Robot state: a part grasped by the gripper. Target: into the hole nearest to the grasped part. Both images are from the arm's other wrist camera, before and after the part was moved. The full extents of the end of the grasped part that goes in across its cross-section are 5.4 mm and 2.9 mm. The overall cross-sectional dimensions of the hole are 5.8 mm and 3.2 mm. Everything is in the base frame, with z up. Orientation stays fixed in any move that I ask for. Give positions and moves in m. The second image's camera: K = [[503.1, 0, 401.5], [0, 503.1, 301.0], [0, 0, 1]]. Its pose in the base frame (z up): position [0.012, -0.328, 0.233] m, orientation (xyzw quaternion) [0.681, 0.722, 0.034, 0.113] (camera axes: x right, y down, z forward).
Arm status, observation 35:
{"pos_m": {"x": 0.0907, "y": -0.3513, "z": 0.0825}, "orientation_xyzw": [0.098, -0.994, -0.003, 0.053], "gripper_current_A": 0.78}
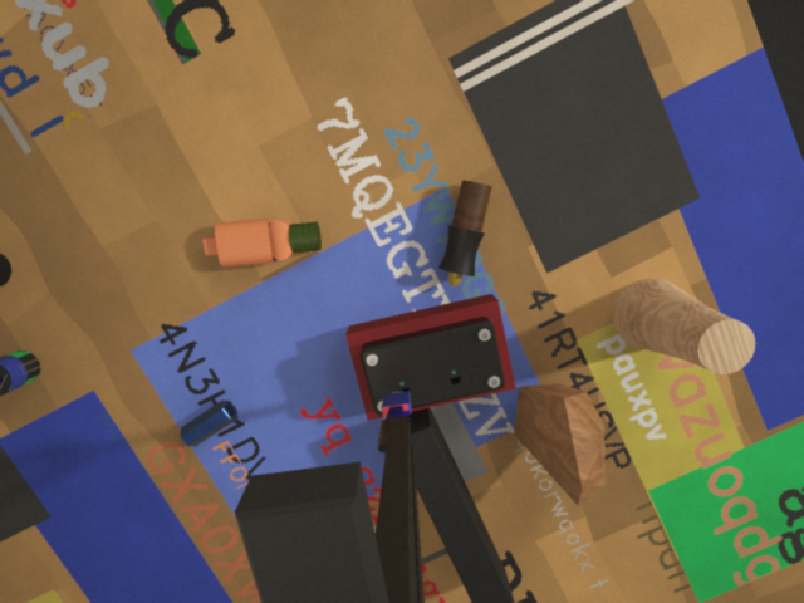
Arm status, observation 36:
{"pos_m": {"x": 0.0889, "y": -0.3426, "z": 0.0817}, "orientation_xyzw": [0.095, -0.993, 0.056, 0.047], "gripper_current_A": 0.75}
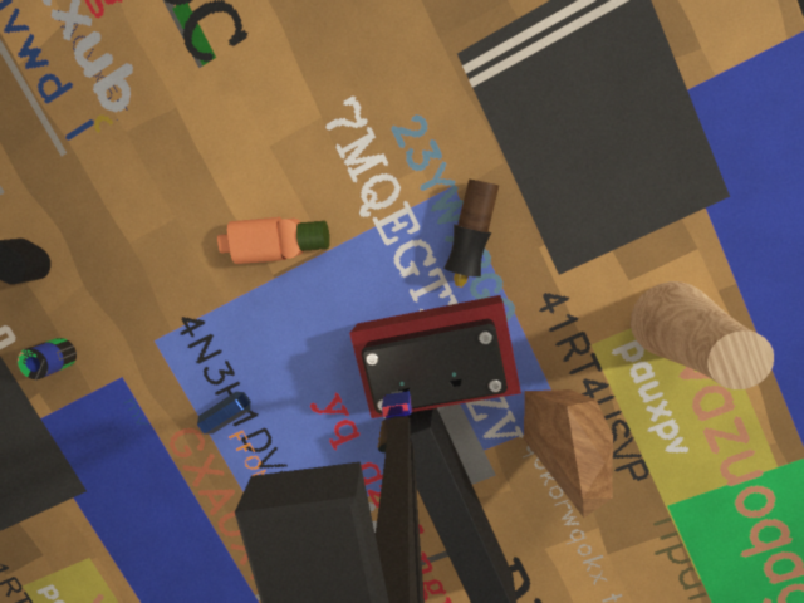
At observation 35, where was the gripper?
{"x": 0.0907, "y": -0.3513, "z": 0.0825}
